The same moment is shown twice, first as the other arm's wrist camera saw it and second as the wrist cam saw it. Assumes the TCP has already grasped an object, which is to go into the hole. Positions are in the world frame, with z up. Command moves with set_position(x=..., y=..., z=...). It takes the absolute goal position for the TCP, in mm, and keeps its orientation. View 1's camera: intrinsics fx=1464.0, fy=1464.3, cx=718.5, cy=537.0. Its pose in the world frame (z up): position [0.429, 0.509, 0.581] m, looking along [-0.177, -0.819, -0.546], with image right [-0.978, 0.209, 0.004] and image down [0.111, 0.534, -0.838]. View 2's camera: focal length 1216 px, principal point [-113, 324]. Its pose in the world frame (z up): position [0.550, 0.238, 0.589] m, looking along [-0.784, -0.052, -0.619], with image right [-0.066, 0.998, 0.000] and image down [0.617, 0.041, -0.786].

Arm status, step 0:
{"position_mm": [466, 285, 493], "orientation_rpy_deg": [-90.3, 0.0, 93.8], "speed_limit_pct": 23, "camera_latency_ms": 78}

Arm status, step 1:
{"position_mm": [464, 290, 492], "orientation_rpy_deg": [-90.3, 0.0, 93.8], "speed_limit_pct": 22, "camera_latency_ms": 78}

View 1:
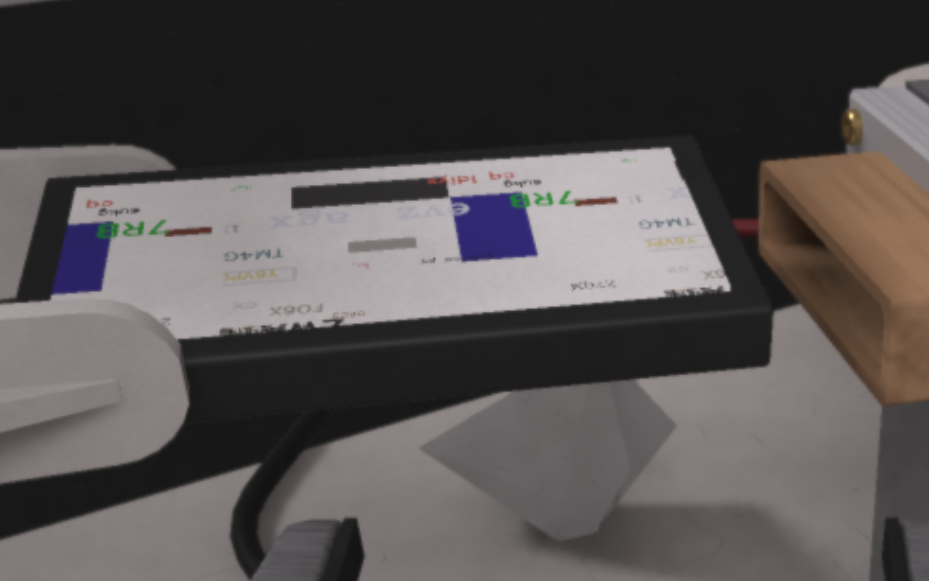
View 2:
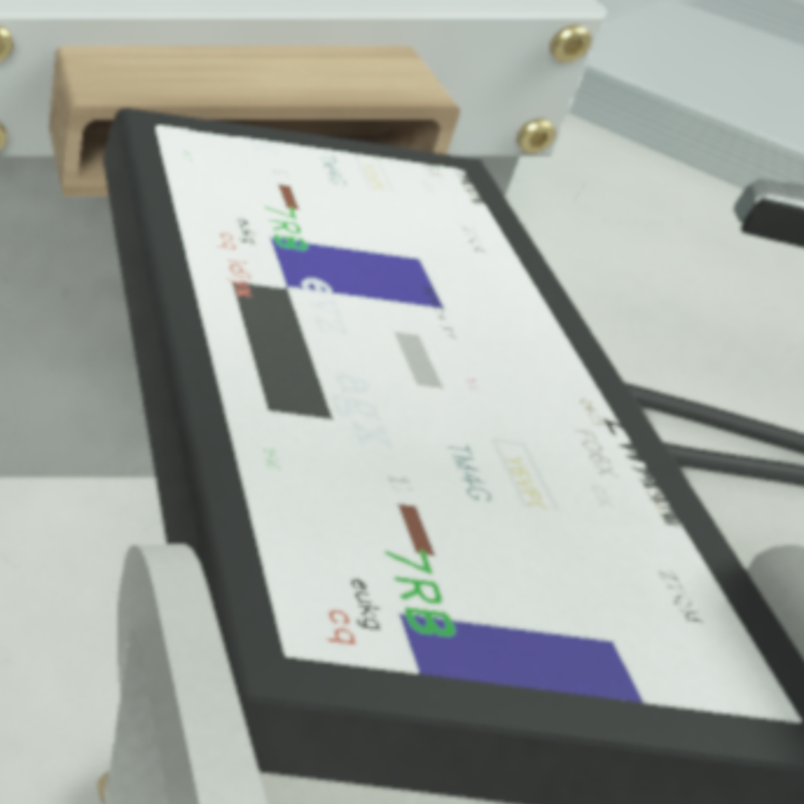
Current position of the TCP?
[464, 290, 492]
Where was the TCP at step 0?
[466, 285, 493]
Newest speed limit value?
22%
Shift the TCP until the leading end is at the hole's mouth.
set_position(x=449, y=289, z=485)
